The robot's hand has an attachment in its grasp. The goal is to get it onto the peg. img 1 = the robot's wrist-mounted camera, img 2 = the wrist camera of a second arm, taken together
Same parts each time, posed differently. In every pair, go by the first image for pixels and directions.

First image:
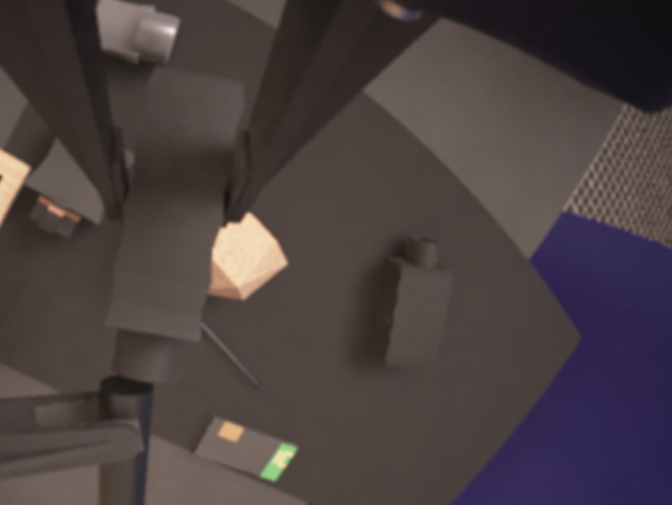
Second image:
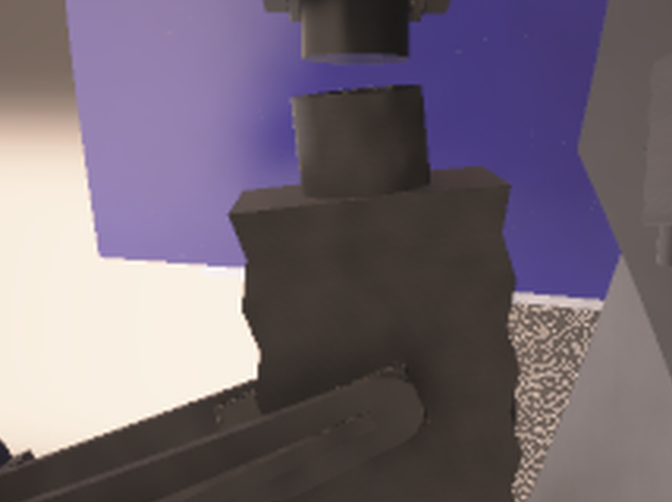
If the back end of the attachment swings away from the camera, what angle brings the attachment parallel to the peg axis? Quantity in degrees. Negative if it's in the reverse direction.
-6

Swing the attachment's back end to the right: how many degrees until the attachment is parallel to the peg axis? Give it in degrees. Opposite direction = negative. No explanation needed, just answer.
-6

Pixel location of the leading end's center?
(144, 371)

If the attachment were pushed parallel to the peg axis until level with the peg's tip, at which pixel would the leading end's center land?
(143, 385)

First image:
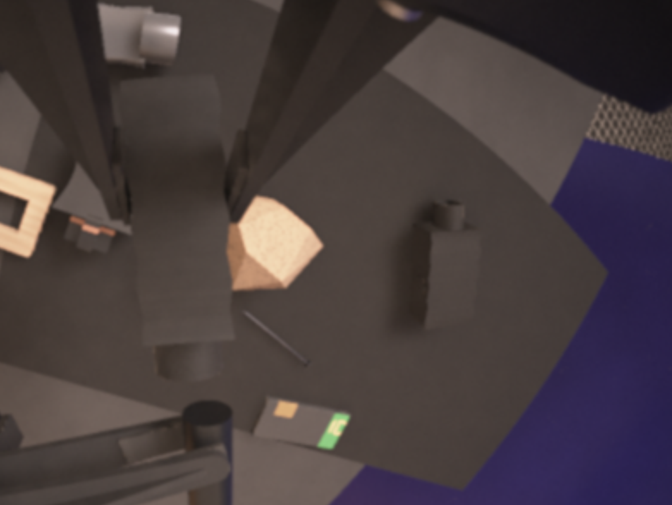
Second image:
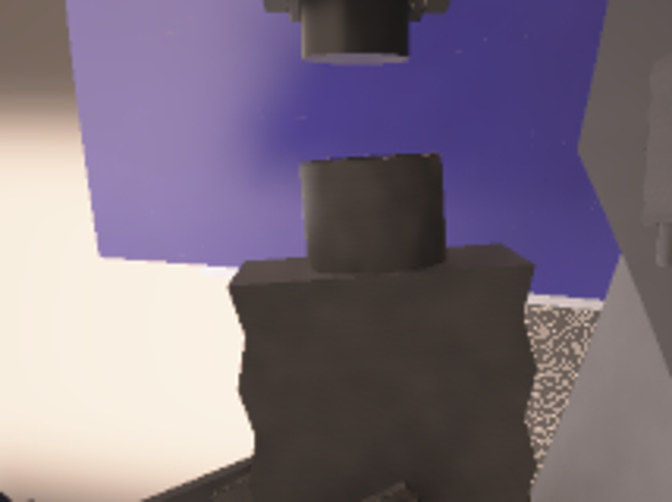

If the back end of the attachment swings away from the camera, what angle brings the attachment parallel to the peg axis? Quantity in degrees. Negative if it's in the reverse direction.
-4

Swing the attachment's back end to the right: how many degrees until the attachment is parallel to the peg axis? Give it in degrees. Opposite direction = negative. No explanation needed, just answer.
0

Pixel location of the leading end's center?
(188, 369)

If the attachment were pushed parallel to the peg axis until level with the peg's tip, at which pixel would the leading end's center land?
(191, 410)

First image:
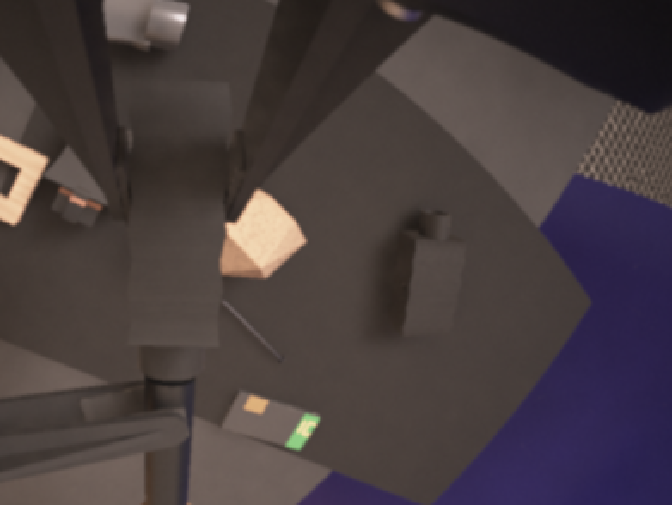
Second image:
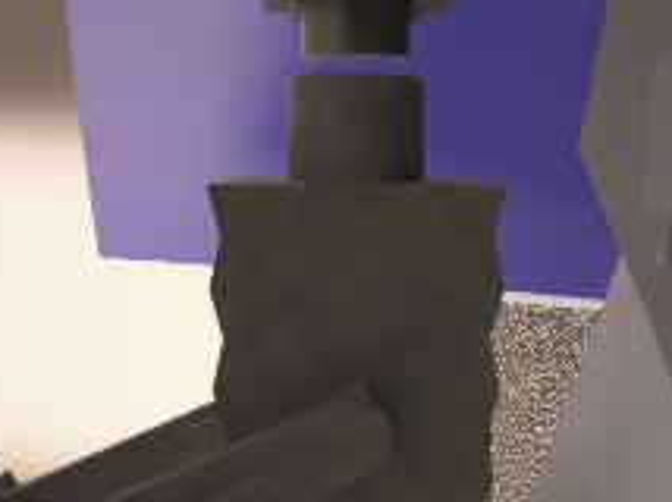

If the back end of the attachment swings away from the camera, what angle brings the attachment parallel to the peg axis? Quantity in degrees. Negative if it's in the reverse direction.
0

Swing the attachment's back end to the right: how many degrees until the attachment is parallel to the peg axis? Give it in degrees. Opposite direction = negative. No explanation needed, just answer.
0

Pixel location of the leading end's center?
(170, 366)

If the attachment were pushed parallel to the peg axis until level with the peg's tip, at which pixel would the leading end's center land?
(170, 375)

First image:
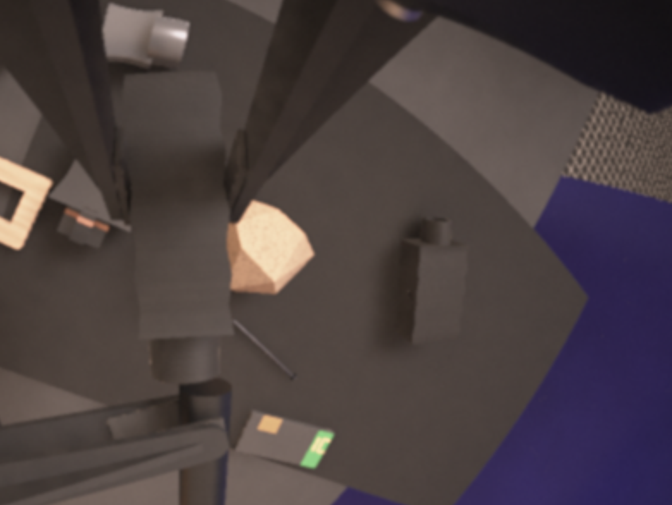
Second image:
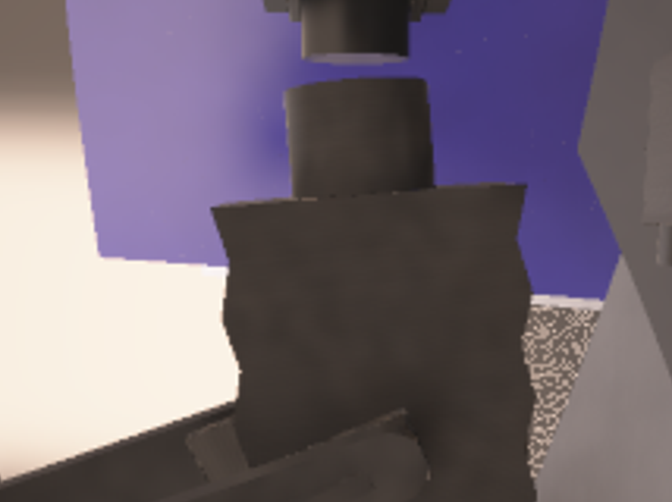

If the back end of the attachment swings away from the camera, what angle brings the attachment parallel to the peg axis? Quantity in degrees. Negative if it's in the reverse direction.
-4

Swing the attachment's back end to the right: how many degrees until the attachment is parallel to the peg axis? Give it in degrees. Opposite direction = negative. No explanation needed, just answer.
3

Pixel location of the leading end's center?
(185, 373)

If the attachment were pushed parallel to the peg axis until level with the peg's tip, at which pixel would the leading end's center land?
(185, 387)

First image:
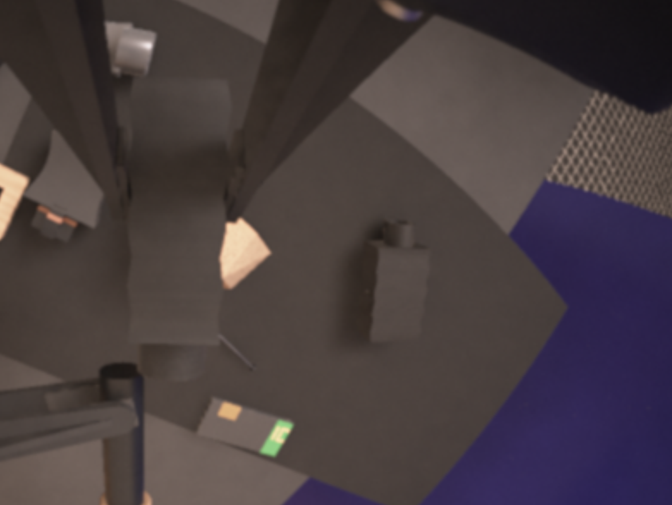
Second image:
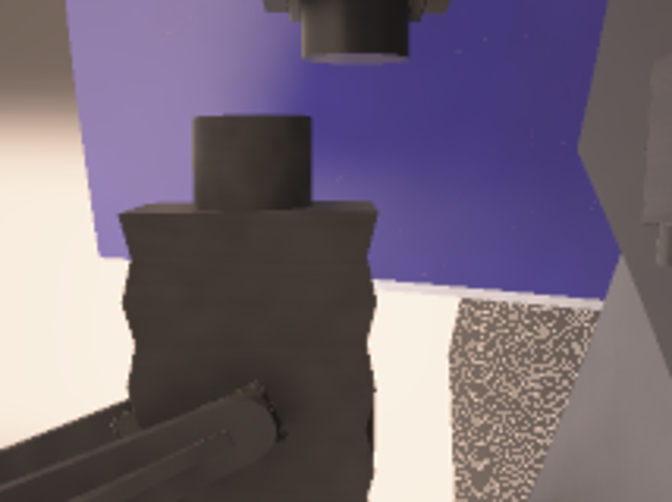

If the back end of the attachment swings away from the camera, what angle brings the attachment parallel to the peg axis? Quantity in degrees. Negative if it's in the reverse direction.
0

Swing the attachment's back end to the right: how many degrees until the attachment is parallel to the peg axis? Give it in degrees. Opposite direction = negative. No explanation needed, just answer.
0

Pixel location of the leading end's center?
(170, 368)

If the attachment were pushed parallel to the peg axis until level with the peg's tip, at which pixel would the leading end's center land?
(170, 392)
